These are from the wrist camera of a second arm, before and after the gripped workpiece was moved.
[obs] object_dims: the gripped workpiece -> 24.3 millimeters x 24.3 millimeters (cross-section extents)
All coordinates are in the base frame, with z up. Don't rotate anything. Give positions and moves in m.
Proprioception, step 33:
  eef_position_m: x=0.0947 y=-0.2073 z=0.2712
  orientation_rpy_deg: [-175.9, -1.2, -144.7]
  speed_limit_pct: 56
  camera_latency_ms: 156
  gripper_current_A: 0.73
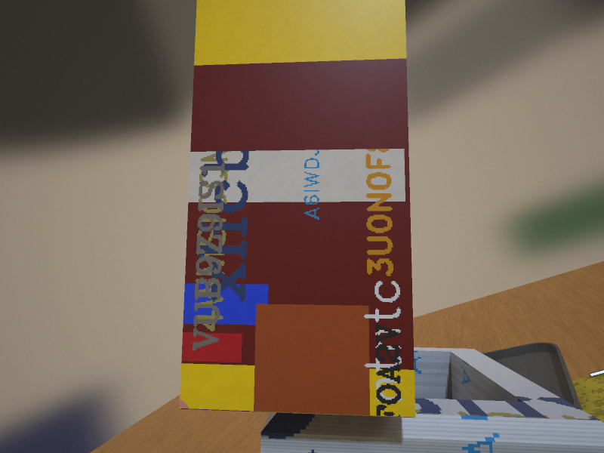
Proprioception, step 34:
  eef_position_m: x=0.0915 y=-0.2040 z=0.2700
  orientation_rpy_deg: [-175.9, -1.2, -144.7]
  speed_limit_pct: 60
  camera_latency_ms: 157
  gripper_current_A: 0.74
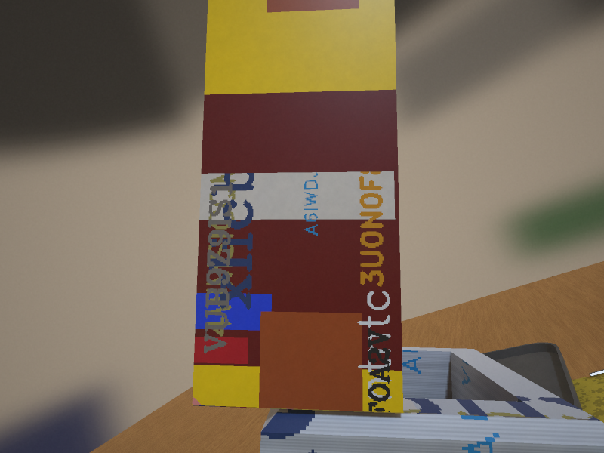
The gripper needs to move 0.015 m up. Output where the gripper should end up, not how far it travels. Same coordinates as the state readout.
x=0.0915 y=-0.2040 z=0.2850

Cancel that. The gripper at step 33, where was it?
x=0.0947 y=-0.2073 z=0.2712
